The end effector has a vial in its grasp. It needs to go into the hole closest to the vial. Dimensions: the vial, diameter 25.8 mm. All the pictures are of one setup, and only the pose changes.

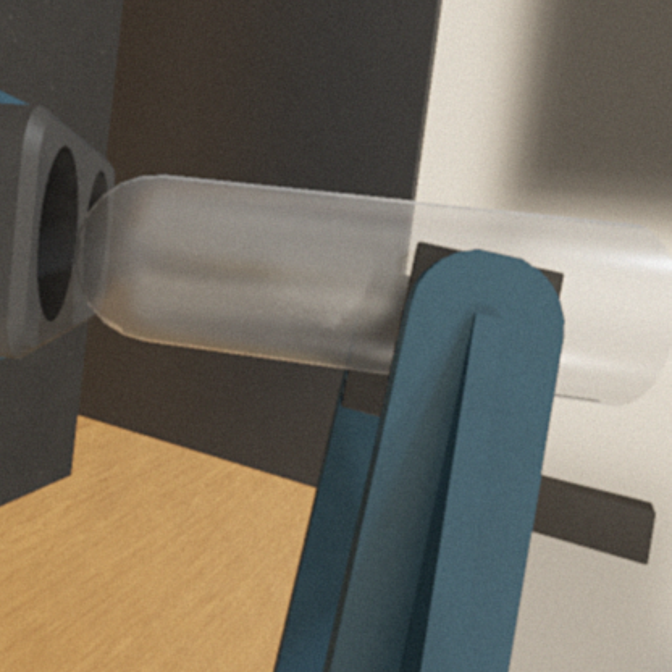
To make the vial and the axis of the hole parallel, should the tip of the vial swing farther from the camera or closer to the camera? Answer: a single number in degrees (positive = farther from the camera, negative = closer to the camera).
0.9
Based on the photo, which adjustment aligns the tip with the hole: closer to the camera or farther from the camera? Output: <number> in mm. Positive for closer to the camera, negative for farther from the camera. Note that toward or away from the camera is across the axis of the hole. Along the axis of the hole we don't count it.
0.5
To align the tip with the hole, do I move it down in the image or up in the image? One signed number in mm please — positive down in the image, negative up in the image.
-2.0

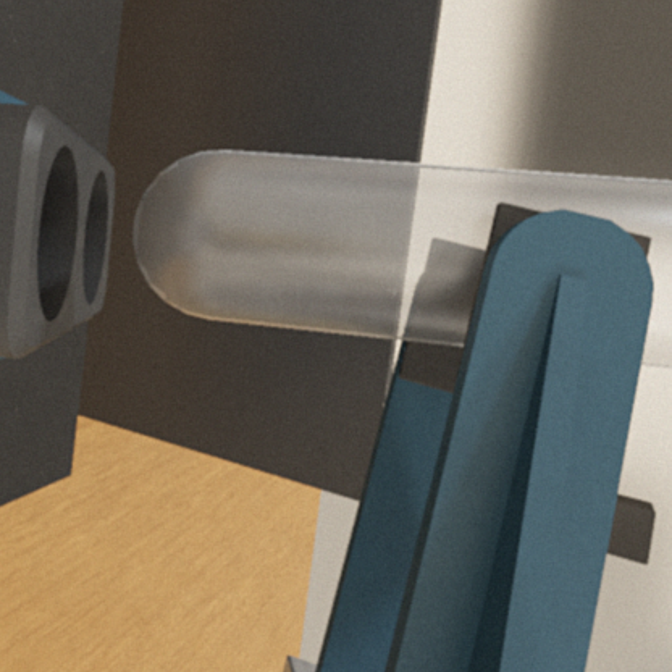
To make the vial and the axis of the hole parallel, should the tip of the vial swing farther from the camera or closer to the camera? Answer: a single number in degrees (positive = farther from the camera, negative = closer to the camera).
0.0
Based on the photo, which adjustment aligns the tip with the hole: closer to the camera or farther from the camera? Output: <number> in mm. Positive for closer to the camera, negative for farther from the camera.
0.3
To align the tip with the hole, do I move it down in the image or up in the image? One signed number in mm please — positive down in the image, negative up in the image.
2.0

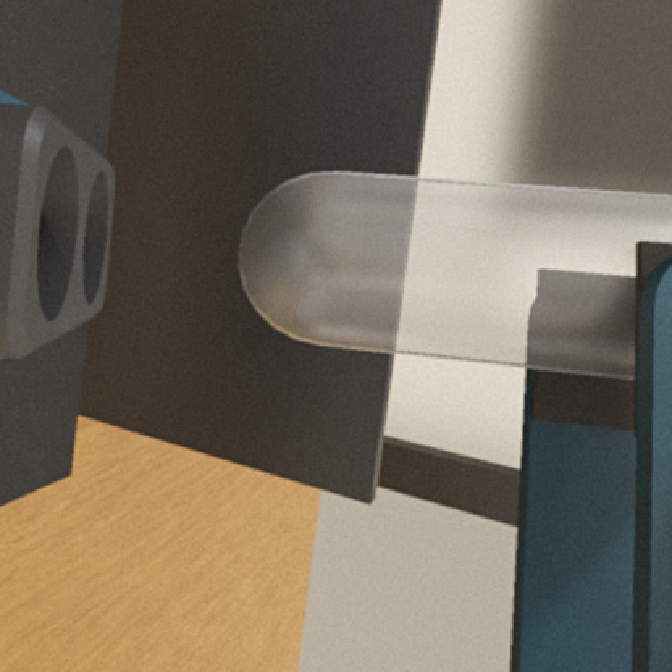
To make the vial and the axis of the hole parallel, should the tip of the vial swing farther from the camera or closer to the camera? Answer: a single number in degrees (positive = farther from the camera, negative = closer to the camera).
0.0
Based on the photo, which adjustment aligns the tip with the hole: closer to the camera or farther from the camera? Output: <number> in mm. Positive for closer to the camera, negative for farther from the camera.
0.0
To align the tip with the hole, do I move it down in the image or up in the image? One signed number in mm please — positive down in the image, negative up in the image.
0.0

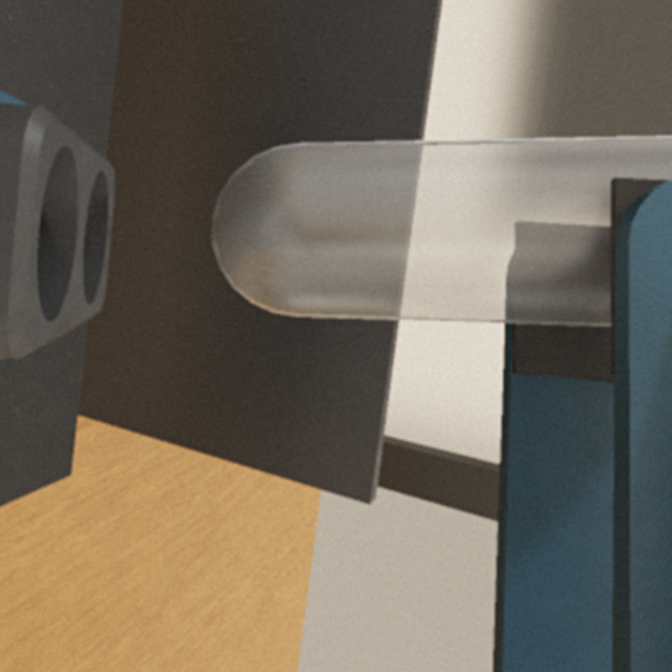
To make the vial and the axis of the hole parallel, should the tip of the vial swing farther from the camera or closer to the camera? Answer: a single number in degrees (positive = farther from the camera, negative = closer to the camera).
-3.2
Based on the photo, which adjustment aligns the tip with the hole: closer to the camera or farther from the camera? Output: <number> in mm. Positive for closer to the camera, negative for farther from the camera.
0.8
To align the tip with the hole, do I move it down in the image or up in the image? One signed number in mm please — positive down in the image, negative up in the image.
2.8

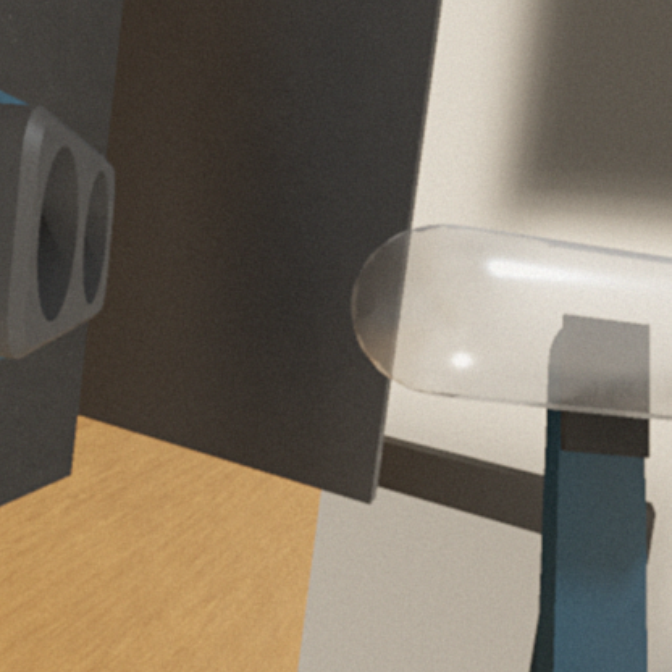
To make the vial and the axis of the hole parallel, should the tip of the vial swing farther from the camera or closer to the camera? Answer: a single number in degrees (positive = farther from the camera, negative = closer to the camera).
20.4
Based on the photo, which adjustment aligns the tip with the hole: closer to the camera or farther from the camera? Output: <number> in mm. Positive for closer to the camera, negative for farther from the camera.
-1.0
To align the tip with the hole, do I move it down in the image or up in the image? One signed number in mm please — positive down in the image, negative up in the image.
-5.6

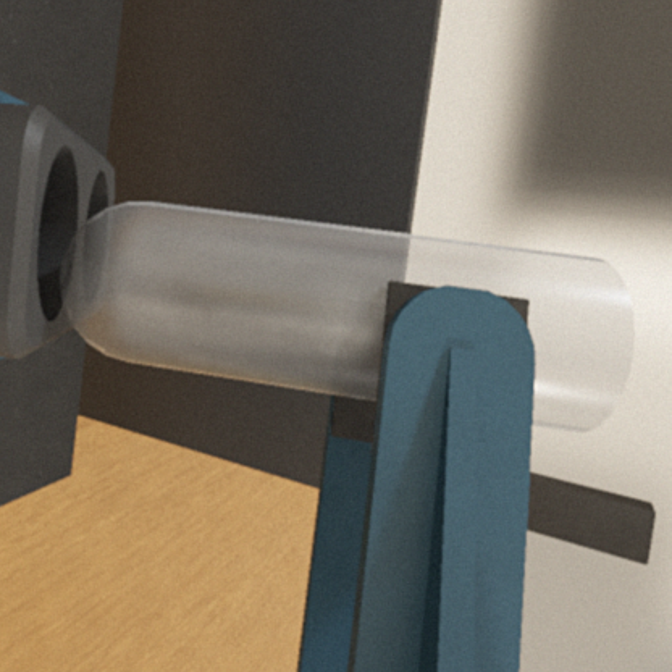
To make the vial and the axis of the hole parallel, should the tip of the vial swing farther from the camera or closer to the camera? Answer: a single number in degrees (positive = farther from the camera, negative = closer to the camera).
1.1
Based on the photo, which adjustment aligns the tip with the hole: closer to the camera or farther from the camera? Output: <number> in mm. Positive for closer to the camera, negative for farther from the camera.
4.1
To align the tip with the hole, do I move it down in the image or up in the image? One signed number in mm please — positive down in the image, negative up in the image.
-5.8

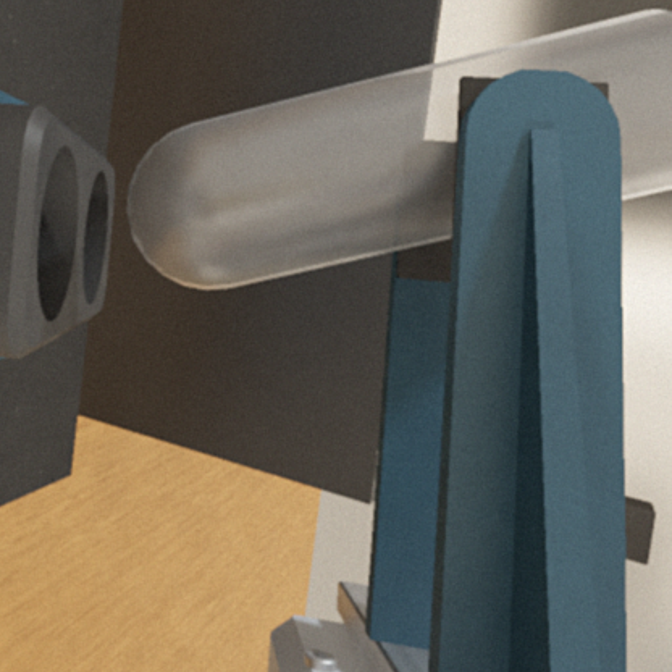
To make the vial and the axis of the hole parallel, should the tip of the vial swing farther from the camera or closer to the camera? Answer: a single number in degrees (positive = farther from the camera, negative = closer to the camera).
3.7
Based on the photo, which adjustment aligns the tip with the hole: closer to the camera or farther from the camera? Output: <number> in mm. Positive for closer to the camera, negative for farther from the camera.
0.5
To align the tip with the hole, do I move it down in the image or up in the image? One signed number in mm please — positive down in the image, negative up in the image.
2.4
